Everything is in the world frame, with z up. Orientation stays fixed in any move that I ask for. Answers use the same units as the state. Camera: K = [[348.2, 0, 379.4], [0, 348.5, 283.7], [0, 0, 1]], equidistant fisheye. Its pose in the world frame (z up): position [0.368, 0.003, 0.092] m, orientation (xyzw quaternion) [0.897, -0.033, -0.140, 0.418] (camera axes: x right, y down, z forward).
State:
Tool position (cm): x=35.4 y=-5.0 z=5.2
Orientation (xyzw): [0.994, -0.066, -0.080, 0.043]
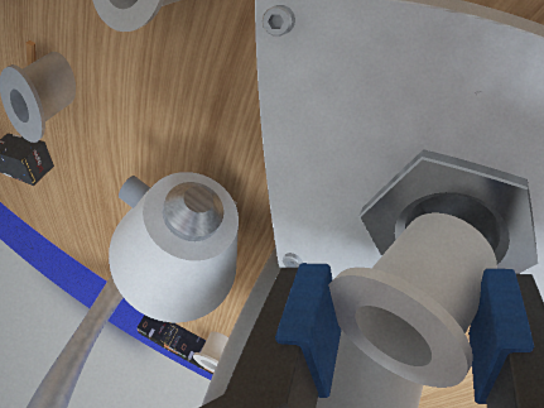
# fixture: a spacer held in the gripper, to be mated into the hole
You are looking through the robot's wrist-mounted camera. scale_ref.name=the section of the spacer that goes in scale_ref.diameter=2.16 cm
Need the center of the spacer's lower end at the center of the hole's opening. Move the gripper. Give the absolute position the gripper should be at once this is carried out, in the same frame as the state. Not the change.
x=35.4 y=-5.0 z=4.7

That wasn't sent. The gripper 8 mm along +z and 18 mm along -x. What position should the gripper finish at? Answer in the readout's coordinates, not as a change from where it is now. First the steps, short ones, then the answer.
Now at x=35.4 y=-5.0 z=5.2
Move by x=-1.8 y=0.0 z=0.8
x: 35.4 - 1.8 = 33.6
y: -5.0 + 0.0 = -5.0
z: 5.2 + 0.8 = 6.0
Answer: x=33.6 y=-5.0 z=6.0
